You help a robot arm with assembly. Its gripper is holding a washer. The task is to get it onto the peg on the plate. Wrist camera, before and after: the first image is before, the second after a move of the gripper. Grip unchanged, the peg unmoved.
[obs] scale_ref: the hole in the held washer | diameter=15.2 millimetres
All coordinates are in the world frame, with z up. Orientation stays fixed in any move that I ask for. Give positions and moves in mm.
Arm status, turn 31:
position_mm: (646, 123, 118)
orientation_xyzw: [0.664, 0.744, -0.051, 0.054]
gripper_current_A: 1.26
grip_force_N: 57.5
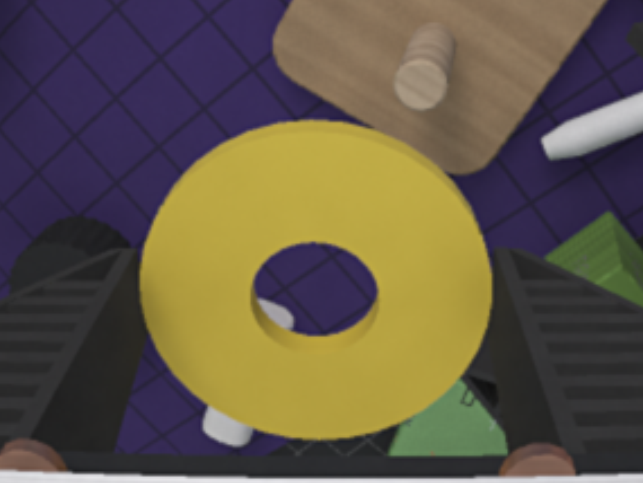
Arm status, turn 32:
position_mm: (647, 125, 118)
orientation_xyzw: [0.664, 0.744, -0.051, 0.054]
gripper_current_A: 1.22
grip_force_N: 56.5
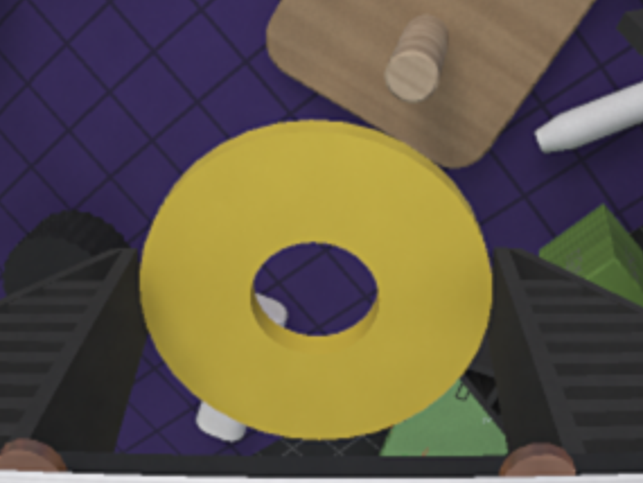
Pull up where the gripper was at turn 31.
(646, 123, 118)
